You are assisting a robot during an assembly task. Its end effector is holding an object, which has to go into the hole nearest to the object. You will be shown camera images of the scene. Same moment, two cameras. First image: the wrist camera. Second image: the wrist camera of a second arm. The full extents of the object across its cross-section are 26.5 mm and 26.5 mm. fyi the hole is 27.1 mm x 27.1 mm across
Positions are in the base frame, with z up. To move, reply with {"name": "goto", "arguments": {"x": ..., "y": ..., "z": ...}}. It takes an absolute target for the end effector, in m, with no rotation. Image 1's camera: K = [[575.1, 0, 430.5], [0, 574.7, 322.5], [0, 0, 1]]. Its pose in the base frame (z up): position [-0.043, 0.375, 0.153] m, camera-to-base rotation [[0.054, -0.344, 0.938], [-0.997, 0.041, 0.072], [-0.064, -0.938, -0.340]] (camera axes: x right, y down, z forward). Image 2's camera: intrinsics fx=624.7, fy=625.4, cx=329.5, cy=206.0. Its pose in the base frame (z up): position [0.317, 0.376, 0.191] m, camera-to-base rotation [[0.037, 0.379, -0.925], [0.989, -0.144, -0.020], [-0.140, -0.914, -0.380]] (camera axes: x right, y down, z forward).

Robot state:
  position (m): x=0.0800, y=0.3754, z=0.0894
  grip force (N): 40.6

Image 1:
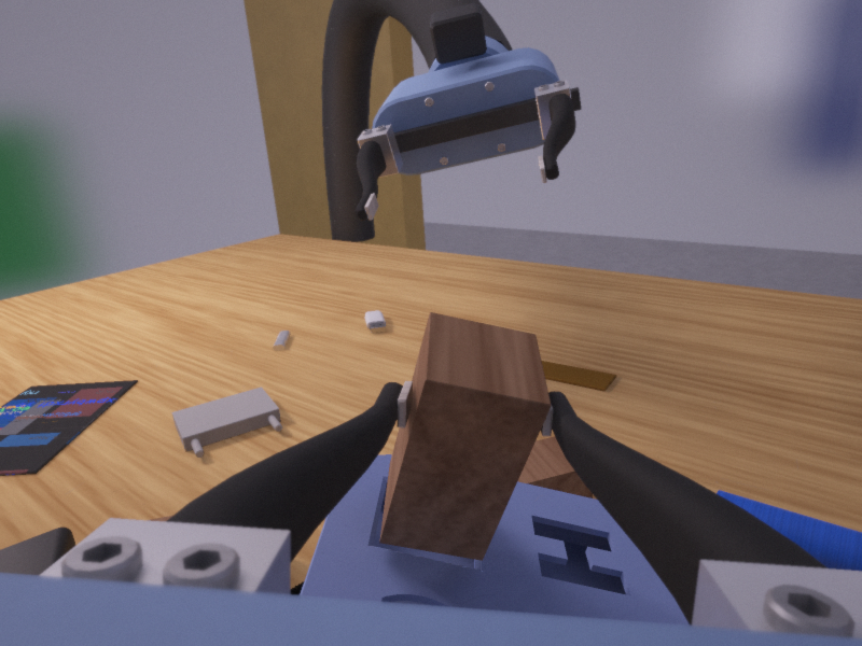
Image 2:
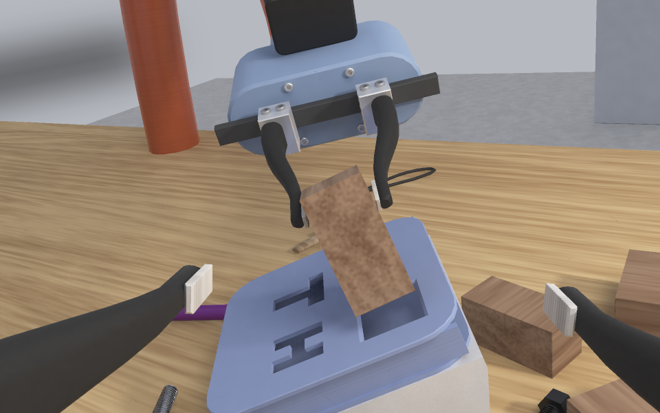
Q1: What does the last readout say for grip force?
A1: 40.6 N
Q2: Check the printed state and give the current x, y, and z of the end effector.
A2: x=0.0800, y=0.3754, z=0.0894
